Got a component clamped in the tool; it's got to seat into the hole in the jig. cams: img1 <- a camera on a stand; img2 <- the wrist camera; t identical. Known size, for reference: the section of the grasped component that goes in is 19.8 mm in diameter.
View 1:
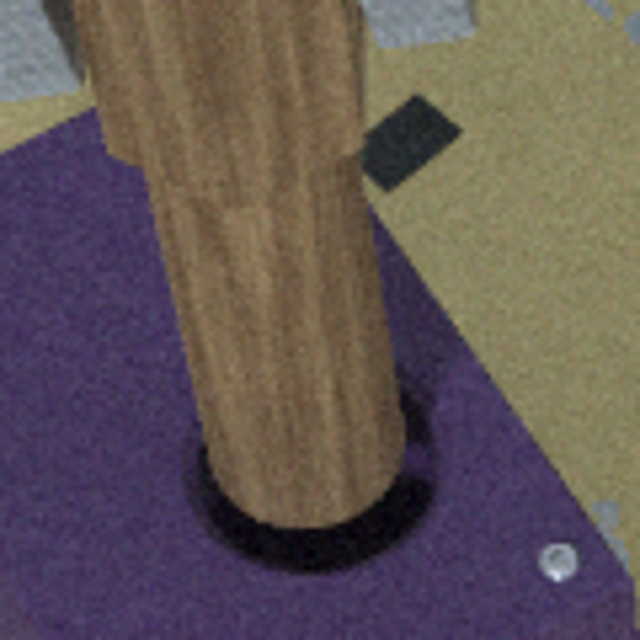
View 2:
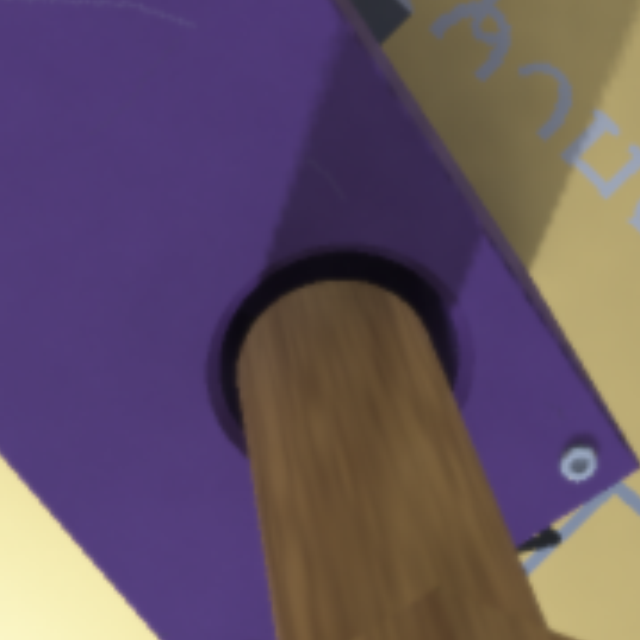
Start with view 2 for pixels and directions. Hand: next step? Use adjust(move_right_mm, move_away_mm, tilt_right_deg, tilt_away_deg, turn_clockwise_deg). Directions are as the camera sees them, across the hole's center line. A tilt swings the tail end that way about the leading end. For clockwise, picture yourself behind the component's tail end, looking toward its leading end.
adjust(0.6, 0.8, 0, 0, 0)
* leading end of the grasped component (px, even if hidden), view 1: (309, 452)
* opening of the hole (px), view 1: (316, 458)
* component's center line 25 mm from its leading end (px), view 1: (284, 325)
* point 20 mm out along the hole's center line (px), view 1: (297, 359)
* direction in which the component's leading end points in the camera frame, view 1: [-0.07, 0.48, 0.88]
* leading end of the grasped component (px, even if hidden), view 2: (334, 364)
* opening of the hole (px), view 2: (342, 368)
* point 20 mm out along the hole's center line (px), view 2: (368, 457)
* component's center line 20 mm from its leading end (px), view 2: (359, 452)
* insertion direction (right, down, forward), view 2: [-0.20, -0.36, 0.91]
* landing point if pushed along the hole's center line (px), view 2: (334, 363)
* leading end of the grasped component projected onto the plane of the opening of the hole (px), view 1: (309, 453)

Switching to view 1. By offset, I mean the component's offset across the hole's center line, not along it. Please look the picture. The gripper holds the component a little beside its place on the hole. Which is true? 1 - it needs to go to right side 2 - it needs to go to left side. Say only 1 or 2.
1
